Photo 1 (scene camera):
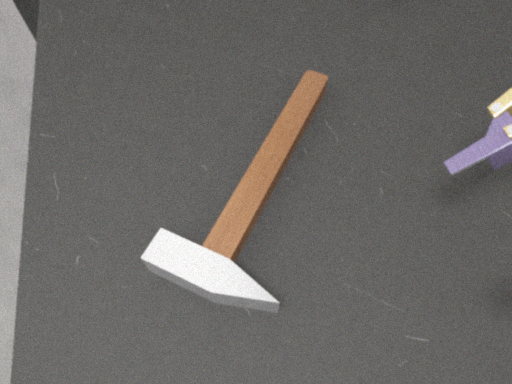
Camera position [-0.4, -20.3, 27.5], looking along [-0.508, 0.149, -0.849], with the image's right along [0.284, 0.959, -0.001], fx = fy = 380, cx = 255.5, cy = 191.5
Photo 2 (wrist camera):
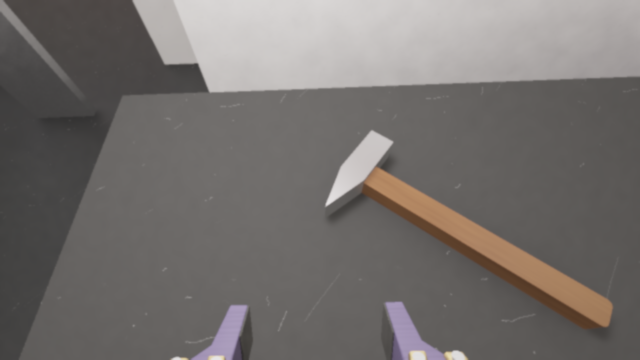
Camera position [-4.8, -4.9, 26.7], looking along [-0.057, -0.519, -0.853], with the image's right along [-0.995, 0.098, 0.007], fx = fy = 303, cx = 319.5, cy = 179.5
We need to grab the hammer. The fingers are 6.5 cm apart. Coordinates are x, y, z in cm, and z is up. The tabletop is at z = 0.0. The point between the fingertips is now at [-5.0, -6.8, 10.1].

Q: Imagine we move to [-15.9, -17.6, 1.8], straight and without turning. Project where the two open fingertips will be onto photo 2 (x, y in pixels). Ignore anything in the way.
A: [388, 194] and [457, 193]

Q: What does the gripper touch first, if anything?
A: The hammer

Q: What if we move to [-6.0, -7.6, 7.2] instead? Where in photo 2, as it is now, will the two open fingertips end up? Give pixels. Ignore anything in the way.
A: [278, 312] and [387, 310]

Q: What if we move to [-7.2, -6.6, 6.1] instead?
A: [300, 331] and [406, 329]
